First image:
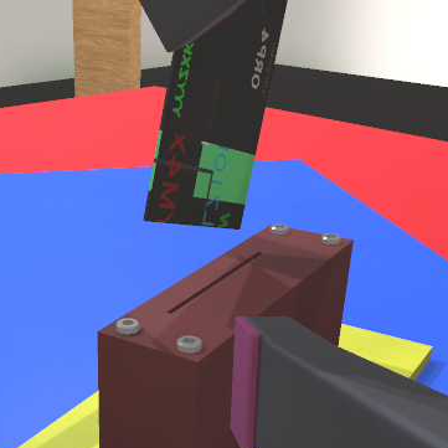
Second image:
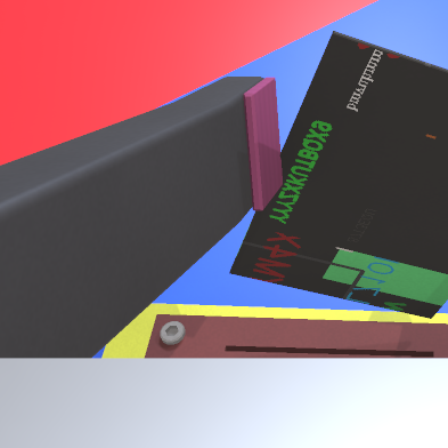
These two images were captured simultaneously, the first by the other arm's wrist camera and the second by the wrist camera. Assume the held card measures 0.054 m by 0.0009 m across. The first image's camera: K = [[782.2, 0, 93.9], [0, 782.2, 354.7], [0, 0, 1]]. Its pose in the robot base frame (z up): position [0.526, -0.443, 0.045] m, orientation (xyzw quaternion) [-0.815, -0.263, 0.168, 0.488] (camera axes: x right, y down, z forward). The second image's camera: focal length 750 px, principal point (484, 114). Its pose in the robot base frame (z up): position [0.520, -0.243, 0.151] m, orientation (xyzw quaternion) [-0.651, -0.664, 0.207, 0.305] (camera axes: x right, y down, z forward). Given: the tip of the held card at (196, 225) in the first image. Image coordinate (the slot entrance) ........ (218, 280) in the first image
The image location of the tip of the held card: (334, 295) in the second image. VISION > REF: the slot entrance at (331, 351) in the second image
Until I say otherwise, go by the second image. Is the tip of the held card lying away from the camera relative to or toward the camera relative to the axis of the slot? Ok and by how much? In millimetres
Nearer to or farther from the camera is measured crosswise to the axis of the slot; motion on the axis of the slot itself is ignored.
8.2 mm away

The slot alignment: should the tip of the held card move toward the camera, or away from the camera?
toward

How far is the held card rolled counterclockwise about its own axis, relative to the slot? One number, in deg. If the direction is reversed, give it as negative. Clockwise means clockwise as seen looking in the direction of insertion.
-2

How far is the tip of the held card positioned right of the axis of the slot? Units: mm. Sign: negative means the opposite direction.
+1.3

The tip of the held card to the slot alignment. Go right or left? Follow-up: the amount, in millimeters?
1.3 mm left
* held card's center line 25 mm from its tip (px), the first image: (213, 135)
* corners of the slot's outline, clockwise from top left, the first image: (167, 311), (257, 252), (261, 253), (172, 312)
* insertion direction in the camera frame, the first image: [0.02, 0.88, 0.47]
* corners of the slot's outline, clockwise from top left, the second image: (229, 345), (430, 351), (430, 356), (228, 351)
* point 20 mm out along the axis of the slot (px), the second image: (330, 315)
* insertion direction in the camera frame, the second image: [-0.13, 0.67, 0.73]
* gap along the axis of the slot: 14.7 mm
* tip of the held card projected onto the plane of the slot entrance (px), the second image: (335, 322)
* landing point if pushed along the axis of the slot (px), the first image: (193, 273)
